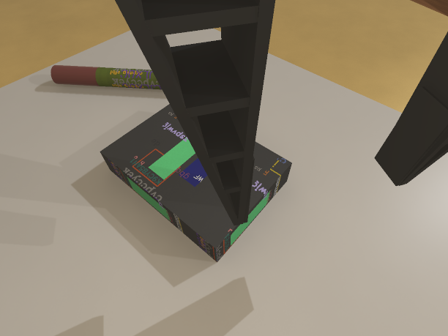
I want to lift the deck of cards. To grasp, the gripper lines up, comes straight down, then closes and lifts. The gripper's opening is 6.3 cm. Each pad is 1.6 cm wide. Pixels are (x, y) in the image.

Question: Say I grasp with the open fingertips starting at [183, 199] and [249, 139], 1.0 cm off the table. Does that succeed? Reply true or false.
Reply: false
